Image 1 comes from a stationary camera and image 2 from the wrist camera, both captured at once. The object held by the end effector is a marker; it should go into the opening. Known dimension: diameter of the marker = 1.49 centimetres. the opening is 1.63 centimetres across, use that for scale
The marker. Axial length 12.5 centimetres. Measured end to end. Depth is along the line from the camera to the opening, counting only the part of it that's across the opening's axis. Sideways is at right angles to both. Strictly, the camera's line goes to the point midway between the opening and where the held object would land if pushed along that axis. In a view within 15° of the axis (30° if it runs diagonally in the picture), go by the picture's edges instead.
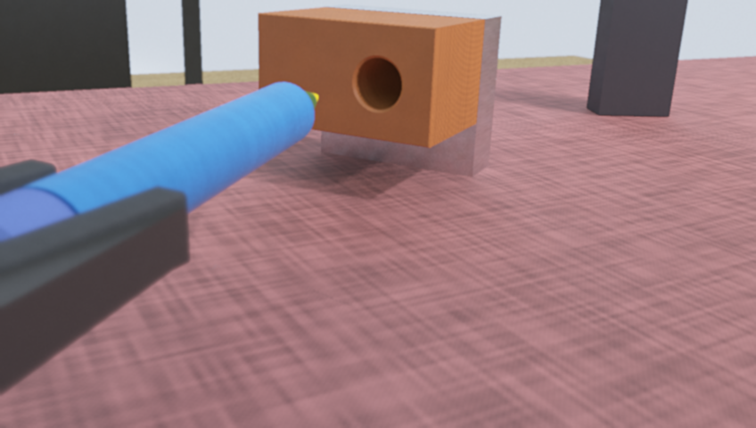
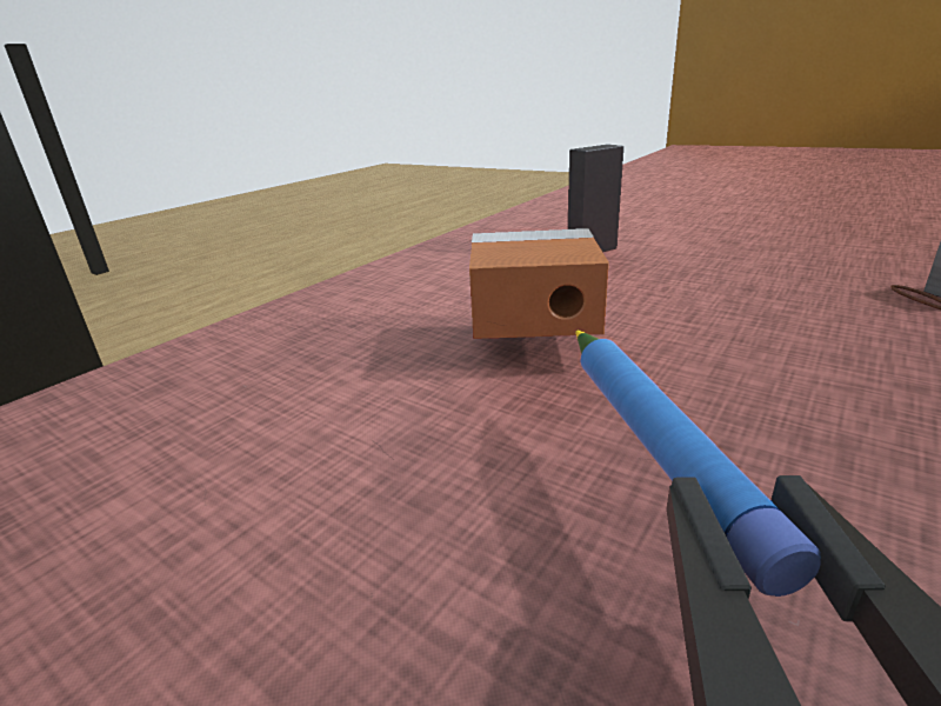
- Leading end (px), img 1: x=315, y=96
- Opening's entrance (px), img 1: x=377, y=84
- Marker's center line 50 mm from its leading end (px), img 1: x=238, y=137
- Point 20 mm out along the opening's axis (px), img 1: x=346, y=93
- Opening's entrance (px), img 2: x=566, y=302
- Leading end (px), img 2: x=577, y=331
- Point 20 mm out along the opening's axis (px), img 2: x=572, y=319
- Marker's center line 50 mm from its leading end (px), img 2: x=631, y=393
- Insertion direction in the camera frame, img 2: [0.03, -0.45, 0.89]
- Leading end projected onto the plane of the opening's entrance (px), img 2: x=566, y=299
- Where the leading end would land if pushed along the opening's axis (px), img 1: x=377, y=79
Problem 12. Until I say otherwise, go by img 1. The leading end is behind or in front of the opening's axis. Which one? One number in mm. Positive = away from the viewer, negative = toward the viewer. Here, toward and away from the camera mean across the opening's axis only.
-0.4
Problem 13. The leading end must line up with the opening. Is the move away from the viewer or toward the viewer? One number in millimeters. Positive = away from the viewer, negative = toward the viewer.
+0.4
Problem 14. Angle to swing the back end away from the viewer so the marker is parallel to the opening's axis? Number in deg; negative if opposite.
+11.8
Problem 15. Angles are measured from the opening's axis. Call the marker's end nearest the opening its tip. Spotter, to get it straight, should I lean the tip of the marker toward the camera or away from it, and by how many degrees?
Toward the camera, 11.8°
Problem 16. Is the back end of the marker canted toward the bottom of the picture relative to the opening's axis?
Yes
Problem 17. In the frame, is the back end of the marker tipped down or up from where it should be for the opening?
down
